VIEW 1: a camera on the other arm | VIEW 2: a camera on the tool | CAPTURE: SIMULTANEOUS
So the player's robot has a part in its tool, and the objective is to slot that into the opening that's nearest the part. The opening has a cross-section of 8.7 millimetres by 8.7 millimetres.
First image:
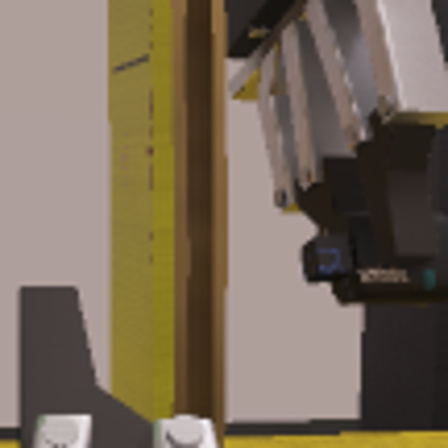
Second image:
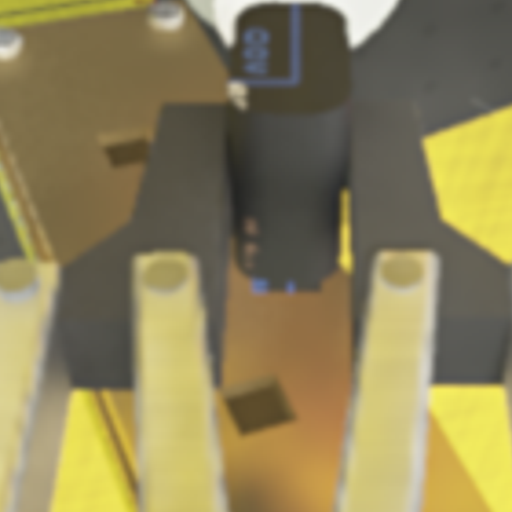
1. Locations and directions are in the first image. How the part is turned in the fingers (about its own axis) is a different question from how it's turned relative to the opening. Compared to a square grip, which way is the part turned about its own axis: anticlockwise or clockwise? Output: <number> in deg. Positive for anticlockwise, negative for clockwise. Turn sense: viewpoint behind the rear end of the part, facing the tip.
0.1
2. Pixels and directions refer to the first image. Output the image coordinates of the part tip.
[309, 259]
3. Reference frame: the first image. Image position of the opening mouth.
[195, 256]
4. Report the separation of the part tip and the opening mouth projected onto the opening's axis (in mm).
26
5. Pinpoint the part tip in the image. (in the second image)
[287, 268]
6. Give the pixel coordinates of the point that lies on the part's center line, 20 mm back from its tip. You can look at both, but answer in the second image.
[289, 153]
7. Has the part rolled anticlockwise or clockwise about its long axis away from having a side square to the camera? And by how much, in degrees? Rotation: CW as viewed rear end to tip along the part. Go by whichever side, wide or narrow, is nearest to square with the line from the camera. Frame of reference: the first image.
Unclear from this view: probably between 43.0 deg clockwise and 8.0 deg anticlockwise. A closer look or another angle would help.
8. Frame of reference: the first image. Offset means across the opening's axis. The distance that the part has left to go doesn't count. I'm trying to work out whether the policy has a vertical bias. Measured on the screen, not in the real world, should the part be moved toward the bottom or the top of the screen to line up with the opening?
Top
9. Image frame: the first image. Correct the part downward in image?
No
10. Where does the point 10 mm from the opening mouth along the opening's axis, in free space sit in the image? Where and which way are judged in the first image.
[238, 255]
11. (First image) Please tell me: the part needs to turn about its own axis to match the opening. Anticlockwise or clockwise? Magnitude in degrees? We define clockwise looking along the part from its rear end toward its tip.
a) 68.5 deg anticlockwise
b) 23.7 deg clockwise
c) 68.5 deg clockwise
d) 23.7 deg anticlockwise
d
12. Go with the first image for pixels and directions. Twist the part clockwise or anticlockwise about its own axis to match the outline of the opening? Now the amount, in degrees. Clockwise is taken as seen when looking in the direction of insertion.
23.7 deg anticlockwise
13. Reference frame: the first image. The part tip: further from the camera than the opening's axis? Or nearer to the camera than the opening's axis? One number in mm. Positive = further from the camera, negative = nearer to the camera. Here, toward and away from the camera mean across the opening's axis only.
-2
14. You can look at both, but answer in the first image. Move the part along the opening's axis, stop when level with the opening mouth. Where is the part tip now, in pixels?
[198, 261]
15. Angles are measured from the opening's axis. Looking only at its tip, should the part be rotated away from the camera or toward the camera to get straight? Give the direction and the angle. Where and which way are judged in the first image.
Away from the camera, 4.8°
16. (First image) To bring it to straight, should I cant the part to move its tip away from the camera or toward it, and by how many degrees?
Tip away from the camera, 4.8°
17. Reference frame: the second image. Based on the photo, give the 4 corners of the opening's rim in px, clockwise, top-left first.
[217, 389], [274, 373], [298, 420], [240, 437]
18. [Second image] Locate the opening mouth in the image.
[257, 404]
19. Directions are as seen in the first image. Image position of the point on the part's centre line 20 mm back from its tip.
[386, 258]
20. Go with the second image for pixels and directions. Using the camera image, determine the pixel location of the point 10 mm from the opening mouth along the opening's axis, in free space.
[263, 358]
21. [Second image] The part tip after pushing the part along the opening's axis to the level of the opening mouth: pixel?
[270, 395]
